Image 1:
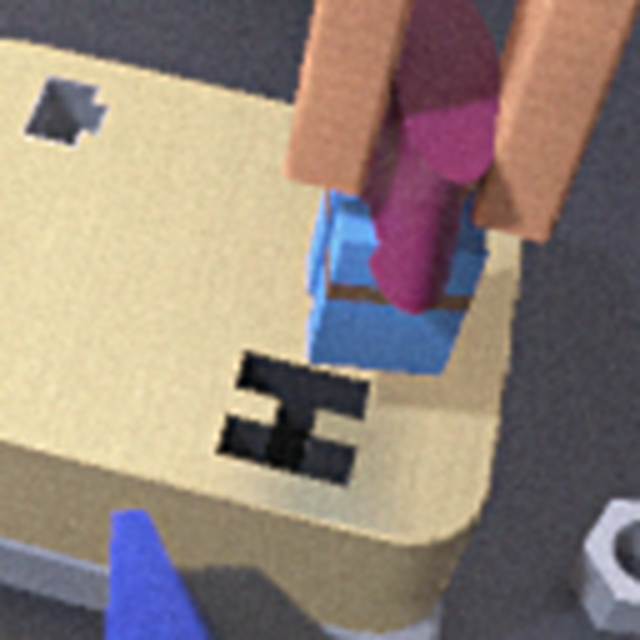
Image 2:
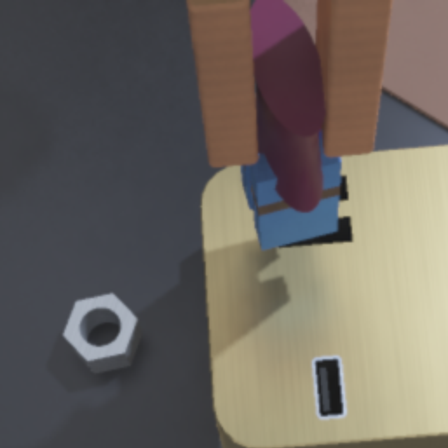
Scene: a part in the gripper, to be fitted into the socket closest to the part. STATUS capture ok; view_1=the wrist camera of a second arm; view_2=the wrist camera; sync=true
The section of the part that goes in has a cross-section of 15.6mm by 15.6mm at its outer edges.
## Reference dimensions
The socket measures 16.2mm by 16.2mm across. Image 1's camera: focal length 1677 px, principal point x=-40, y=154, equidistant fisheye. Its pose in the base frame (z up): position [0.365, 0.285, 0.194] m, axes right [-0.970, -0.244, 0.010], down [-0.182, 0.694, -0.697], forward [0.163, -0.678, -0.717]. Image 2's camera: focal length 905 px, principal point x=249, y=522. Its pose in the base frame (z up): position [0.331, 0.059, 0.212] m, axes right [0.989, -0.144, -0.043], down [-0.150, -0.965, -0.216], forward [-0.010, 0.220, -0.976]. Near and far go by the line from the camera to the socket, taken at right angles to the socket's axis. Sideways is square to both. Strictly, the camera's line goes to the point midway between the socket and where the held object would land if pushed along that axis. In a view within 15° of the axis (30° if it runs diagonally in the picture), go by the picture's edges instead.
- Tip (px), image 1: x=372, y=318
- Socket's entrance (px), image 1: x=295, y=417
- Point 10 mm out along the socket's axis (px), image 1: x=309, y=366
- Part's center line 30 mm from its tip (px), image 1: x=428, y=142
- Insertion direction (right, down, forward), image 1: [-0.01, 0.70, 0.72]
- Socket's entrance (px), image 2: x=312, y=211
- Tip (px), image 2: x=289, y=209
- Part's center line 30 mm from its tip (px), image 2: x=287, y=106
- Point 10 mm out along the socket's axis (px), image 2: x=313, y=184
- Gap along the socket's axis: 13 mm
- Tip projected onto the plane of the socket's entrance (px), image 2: x=289, y=242
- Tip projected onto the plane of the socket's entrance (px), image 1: x=351, y=383

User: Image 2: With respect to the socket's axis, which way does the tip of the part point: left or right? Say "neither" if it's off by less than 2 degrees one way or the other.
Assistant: neither

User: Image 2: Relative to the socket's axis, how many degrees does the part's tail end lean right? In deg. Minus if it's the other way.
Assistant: -1

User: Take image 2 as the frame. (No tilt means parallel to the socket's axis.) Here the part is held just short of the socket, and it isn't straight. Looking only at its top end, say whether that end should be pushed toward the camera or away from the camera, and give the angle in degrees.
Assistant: Toward the camera, 2°

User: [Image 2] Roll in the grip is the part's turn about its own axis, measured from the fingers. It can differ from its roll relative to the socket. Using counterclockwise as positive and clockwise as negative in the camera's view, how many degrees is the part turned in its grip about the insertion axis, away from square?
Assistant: +11°

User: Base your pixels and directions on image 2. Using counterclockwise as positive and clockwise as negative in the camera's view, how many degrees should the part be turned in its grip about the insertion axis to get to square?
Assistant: -11°

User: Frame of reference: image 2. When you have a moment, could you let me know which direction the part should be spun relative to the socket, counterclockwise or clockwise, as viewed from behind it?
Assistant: Clockwise

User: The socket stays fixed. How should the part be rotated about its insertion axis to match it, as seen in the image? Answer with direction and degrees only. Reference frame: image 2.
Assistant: clockwise 11 degrees

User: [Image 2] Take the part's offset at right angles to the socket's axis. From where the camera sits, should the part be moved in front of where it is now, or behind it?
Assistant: behind

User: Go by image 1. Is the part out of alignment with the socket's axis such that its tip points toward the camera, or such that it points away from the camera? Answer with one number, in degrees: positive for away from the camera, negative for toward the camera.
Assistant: 2

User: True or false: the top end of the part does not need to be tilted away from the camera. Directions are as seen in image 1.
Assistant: False

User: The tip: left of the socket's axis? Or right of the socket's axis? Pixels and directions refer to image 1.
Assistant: Right

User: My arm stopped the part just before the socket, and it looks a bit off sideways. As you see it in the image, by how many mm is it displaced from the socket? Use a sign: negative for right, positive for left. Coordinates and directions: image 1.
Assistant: -5 mm
